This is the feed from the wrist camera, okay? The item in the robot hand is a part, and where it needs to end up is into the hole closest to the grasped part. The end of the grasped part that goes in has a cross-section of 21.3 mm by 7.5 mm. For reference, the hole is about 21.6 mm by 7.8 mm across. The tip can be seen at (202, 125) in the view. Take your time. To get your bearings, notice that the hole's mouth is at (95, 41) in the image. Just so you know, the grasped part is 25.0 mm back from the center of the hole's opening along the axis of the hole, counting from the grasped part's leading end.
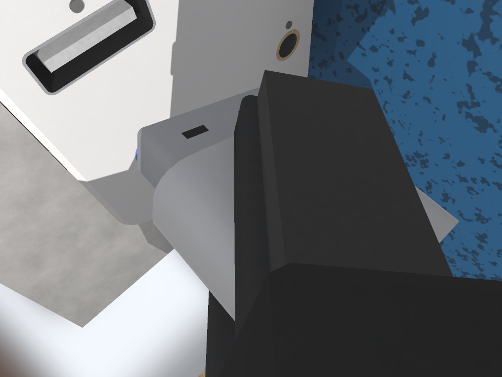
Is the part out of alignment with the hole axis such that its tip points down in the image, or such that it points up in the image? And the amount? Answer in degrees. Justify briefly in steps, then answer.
Tip at (202, 125)
10 mm back along its center line: (248, 169)
If it were straight, that would be at (249, 167)
The difference has a component of 2.0 px down in the image
At about 7.52 px/mm, that's 2.0 / 7.52 = 0.3 mm
Its rear end leans asin(0.3 / 10) = 2° that way, so its tip points up in the image
=> up, 2°

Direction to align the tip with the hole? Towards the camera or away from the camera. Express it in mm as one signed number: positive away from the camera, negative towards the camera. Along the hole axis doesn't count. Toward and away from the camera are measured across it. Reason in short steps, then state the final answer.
Tip at (202, 125), hole at (95, 41)
Gap along the axis ≈ 25.0 mm
Pushed straight in, it lands at (108, 41)
Its miss has a component of 9.9 px away from the camera
Scale that way ≈ 5.33 px/mm
Offset = 9.9 / 5.33 = 1.9 mm
=> -1.9

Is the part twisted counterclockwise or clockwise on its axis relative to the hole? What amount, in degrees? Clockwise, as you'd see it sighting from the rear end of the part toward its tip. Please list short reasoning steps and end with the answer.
Across its tip, its midline runs from (136, 150) to (255, 105)
Matched to the hole, that would run from (141, 170) to (257, 84)
So it's rolled about 22° clockwise
=> clockwise, 22°
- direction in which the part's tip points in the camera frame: [-0.66, -0.64, 0.39]
